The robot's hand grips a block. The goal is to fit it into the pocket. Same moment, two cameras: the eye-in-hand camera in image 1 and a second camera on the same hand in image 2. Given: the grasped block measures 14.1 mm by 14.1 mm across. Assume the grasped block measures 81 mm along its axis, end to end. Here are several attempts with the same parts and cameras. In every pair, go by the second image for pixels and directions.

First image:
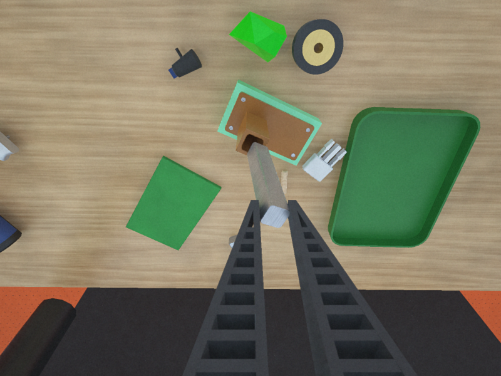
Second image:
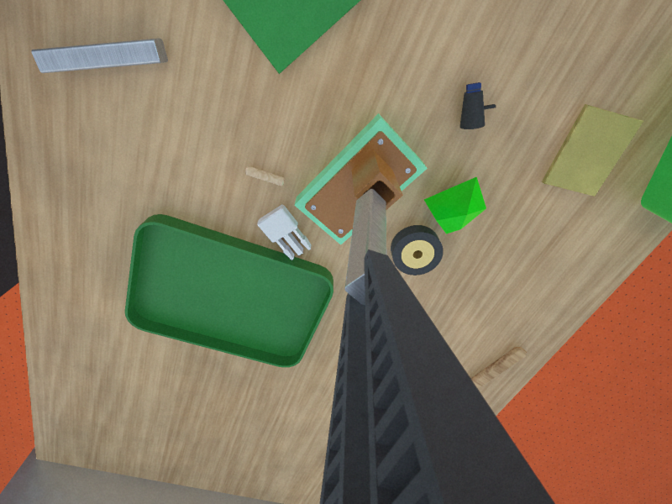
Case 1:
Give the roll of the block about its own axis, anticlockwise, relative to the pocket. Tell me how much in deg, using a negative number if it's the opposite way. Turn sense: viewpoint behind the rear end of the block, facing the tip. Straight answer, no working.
-1
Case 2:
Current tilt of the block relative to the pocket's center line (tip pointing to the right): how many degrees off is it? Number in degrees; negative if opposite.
+7
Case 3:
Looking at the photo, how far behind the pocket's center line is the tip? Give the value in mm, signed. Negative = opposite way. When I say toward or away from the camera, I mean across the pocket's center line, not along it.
+1.1
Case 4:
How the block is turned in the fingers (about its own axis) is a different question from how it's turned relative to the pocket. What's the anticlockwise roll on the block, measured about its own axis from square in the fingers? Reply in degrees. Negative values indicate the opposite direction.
-26
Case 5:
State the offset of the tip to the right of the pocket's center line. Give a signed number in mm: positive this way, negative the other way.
-5.6
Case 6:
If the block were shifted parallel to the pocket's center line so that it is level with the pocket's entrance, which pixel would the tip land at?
(370, 199)
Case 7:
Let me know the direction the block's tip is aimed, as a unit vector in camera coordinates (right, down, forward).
[0.11, -0.57, 0.81]

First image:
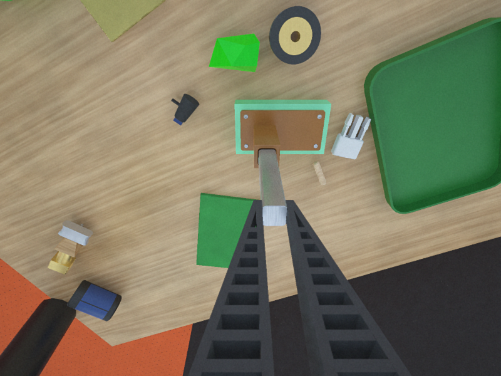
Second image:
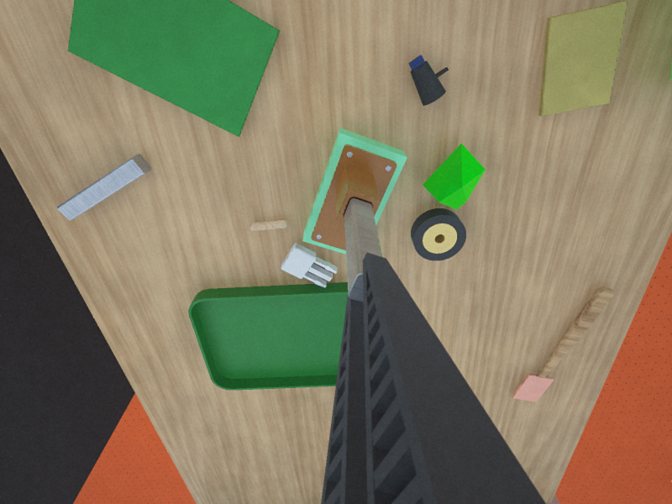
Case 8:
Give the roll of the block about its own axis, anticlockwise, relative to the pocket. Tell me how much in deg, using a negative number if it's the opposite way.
0
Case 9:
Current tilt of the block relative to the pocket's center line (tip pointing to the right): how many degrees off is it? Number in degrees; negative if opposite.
0
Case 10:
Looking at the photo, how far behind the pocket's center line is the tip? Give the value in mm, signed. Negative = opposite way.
0.0
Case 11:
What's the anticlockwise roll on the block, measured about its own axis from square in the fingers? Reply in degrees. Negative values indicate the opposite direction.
0
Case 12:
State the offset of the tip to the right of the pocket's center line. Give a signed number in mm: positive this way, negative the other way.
0.0
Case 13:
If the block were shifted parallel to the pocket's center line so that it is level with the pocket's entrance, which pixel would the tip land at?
(358, 210)
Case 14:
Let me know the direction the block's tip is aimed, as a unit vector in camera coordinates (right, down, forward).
[0.00, -0.51, 0.86]

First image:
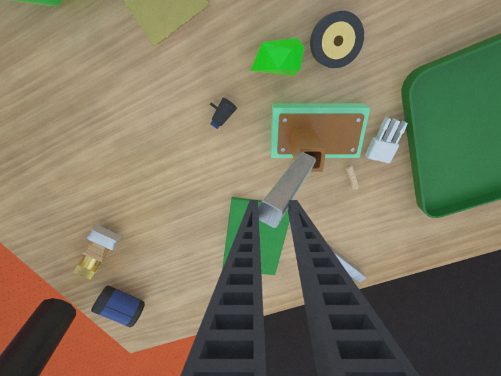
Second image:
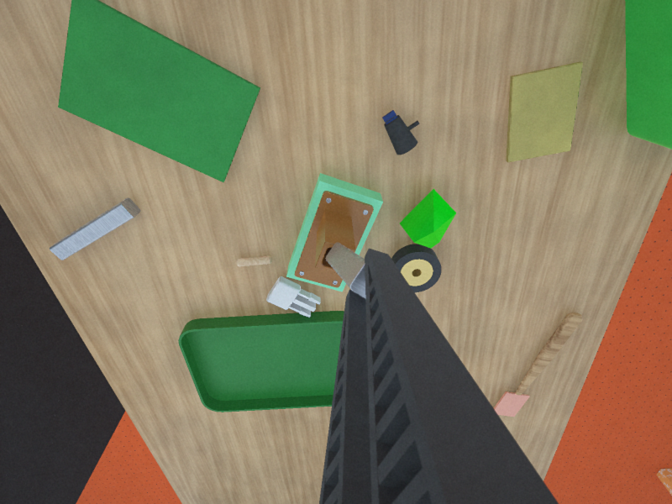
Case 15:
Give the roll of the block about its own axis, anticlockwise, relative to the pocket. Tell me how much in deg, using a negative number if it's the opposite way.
-17
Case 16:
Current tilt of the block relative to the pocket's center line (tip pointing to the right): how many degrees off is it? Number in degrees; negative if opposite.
-9
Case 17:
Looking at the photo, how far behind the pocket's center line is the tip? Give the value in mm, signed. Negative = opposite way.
-5.5
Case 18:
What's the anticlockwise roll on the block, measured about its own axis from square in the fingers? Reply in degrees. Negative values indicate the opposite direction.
-17
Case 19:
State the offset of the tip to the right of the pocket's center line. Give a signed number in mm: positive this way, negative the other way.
+2.8
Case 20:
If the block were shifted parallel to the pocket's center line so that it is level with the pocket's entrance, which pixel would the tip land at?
(339, 252)
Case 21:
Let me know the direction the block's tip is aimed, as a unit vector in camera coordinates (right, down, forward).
[-0.16, -0.13, 0.98]

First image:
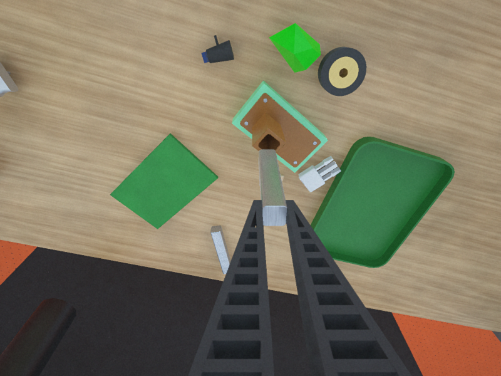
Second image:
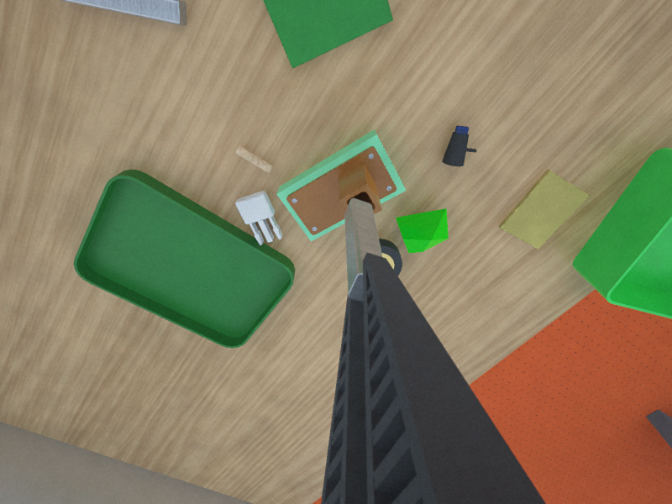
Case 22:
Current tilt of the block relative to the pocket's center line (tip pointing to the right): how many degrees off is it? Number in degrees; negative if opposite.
0
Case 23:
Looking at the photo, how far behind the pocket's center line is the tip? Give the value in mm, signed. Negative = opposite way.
-4.3
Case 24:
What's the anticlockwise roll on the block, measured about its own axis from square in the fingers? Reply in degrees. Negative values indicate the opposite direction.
0
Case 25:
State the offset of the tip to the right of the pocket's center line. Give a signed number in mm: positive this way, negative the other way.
-2.3
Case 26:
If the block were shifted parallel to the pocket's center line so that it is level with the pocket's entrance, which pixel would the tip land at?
(356, 199)
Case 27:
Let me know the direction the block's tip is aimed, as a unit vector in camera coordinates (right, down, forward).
[0.00, -0.51, 0.86]

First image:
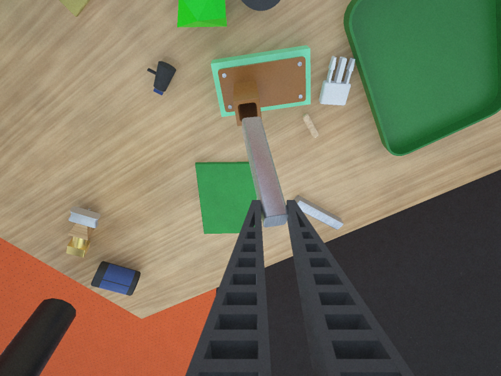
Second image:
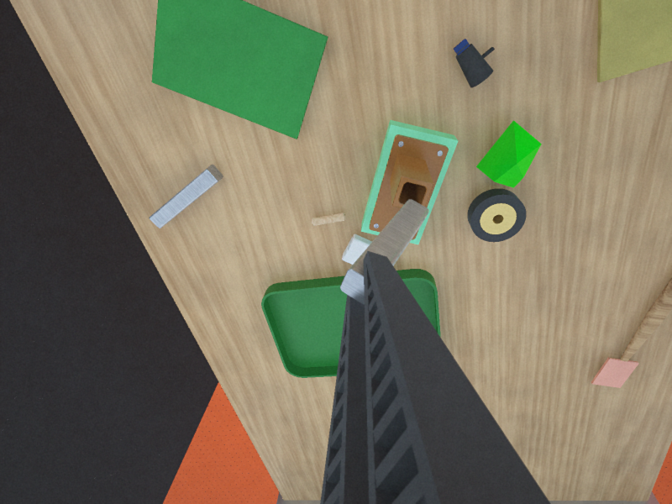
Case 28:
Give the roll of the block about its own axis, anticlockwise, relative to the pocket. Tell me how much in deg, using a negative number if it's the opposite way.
-8
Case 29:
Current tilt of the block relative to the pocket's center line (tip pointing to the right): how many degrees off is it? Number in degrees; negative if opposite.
+21
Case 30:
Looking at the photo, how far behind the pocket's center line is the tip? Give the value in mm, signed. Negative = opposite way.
+1.4
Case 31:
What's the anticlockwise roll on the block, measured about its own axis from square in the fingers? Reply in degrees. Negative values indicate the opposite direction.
-2
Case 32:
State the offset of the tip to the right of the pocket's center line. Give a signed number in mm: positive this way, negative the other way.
-0.9
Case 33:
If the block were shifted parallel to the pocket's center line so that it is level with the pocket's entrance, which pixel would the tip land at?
(411, 197)
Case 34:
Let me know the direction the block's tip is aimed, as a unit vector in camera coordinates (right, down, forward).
[0.46, -0.47, 0.75]

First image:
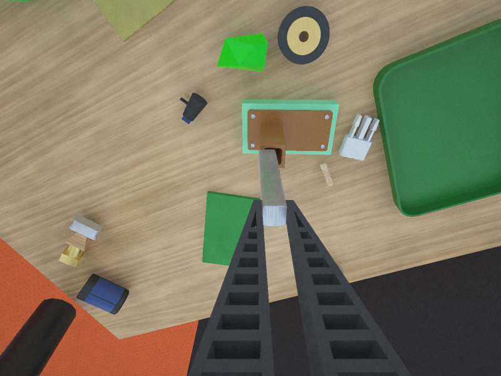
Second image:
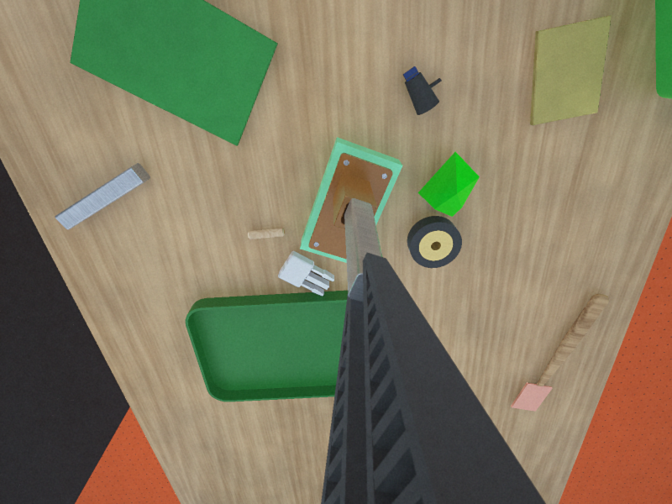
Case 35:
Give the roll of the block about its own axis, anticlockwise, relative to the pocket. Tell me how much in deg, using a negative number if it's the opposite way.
0
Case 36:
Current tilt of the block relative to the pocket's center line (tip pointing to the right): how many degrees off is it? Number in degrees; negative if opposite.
+1
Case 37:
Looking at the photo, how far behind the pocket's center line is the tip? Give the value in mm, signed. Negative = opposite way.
-4.0
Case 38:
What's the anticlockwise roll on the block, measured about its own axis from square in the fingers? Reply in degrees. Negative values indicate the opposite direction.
0
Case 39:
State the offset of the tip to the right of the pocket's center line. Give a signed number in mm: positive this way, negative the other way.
+2.4
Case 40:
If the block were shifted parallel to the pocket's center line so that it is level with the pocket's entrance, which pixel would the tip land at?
(357, 209)
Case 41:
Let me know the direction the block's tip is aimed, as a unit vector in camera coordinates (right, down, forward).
[0.00, -0.51, 0.86]
